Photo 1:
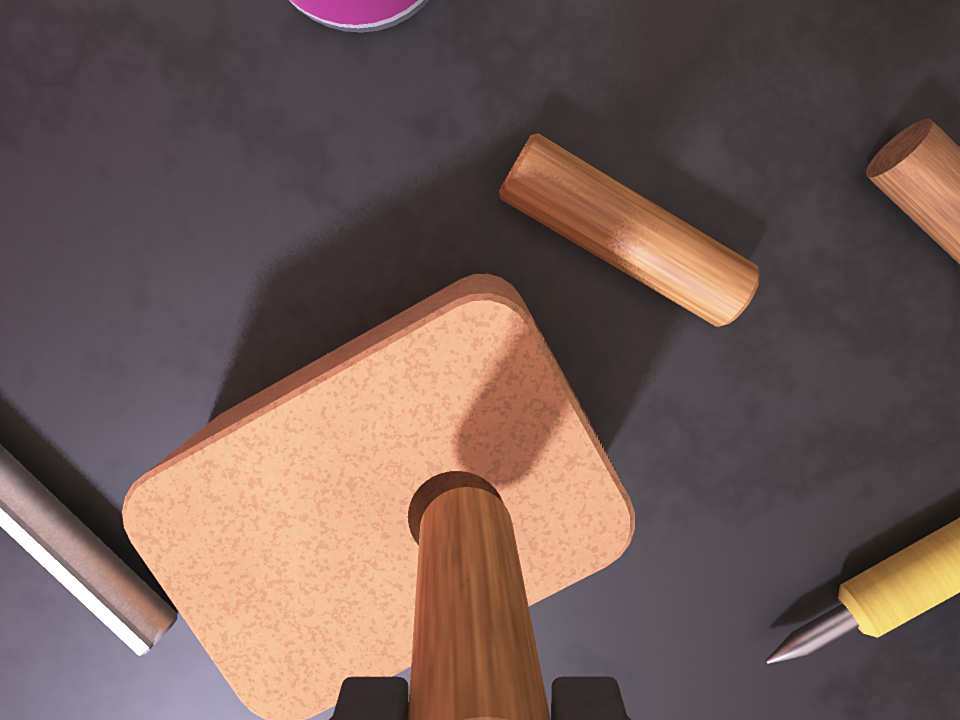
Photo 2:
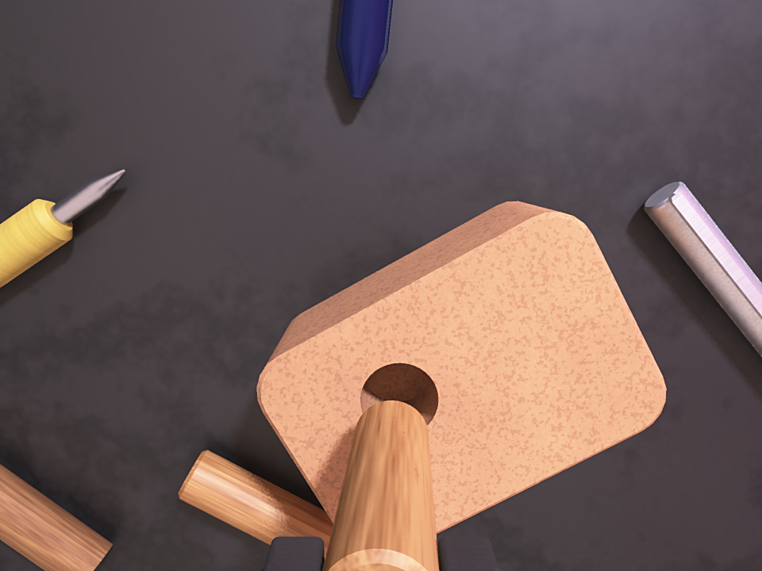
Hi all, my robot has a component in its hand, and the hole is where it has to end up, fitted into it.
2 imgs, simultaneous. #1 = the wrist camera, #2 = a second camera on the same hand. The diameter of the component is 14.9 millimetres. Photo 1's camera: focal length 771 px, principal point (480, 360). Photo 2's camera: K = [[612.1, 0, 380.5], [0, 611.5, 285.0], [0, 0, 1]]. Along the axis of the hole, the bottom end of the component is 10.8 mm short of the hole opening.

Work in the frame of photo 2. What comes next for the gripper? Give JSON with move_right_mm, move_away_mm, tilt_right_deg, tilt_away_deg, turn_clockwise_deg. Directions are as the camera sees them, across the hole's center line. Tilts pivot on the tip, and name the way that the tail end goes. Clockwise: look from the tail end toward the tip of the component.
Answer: {"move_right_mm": 2.0, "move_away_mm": -2.8, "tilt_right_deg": 2, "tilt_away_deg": 3, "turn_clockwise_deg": 0}
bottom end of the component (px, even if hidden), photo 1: (466, 527)
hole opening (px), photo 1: (456, 517)
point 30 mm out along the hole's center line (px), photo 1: (450, 603)
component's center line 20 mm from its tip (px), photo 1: (470, 593)
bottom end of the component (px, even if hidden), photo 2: (391, 433)
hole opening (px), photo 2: (399, 400)
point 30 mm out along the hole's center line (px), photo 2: (404, 465)
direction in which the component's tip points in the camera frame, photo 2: [0.05, -0.14, 0.99]
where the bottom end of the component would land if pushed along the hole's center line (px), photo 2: (391, 412)
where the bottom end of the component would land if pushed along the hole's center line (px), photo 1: (467, 502)
